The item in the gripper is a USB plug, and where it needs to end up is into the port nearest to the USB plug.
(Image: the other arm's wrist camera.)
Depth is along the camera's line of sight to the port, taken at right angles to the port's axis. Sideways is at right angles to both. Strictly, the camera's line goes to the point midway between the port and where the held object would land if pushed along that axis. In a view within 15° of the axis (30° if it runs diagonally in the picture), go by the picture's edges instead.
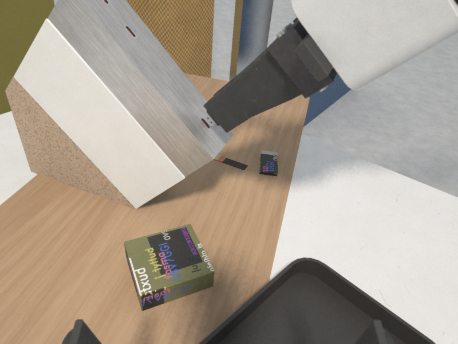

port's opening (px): (205, 123)
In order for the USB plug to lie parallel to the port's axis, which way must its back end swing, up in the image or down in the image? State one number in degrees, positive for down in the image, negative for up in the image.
0.1
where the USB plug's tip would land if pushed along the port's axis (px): (205, 123)
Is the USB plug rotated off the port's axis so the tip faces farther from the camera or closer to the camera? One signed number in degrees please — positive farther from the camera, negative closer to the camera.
5.7
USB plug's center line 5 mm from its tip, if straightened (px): (212, 118)
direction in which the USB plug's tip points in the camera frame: [-0.64, 0.35, 0.69]
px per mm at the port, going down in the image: 1.4
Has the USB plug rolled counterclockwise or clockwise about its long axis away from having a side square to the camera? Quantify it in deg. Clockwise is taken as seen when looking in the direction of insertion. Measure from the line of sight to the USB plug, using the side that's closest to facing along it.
Can't tell exactly from this view: somewhere between 23.0° clockwise and 10.0° counterclockwise. A closer look or another angle would help.
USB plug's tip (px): (207, 121)
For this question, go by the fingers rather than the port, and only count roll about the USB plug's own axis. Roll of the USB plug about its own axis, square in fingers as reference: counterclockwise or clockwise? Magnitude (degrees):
Hard to tell from this view: somewhere between 16.0° clockwise and 17.0° counterclockwise. A closer look or another angle would help.
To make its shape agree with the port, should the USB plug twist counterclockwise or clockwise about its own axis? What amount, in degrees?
Hard to tell from this view: somewhere between 4.0° clockwise and 29.0° counterclockwise. I'd look again from closer, or from another side.
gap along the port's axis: 2.4 mm
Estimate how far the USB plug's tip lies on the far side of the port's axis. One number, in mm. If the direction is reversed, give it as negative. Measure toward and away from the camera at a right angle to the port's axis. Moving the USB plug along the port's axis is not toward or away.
0.0
